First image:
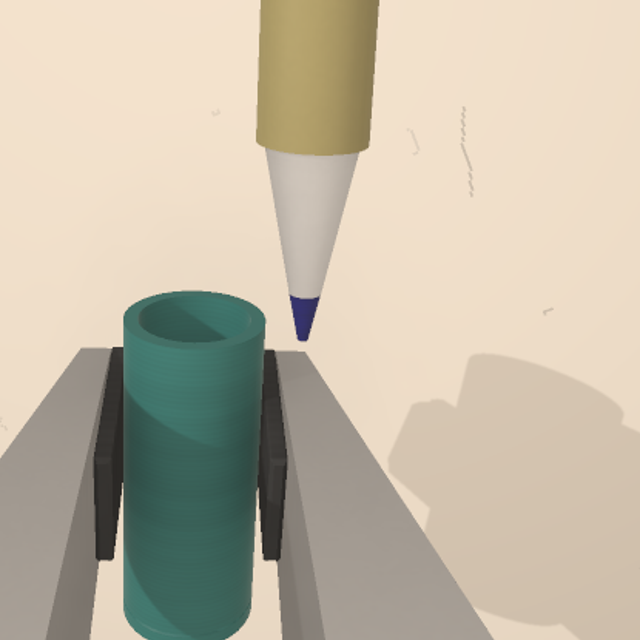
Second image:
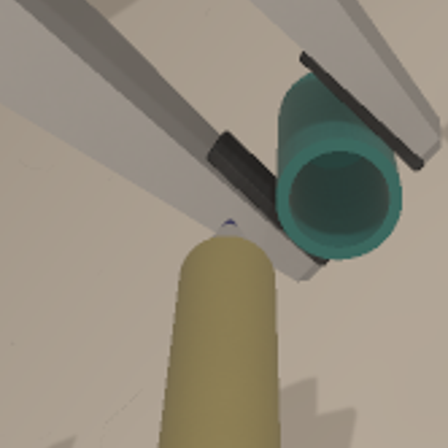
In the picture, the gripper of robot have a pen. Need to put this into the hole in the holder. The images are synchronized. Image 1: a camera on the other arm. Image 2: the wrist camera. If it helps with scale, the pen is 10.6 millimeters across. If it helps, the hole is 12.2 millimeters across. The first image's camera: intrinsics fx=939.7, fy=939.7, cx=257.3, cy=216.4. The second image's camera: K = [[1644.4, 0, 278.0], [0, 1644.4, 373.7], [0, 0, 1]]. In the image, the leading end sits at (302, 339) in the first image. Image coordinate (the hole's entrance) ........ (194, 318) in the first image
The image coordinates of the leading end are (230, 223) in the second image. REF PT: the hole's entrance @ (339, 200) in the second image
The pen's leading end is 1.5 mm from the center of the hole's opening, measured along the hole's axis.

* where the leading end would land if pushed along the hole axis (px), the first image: (301, 352)
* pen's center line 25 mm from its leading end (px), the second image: (226, 297)
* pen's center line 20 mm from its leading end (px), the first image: (312, 143)
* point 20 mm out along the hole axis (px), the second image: (344, 254)
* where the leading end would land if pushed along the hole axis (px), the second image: (230, 219)

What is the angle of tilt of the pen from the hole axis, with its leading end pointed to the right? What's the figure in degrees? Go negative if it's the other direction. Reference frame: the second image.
-1

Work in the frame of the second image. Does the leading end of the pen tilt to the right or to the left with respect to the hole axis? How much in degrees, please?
1 deg left

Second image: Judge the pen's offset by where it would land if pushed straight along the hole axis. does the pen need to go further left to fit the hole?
no

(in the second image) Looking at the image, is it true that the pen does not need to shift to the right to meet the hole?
No

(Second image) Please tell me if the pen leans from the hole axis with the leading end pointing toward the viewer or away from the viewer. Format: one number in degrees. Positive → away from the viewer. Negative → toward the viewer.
0
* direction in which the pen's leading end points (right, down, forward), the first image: [-0.03, 0.96, 0.29]

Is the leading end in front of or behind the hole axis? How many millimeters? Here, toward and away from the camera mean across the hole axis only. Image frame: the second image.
2.6 mm behind

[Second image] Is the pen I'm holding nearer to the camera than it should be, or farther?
It's farther than it should be.
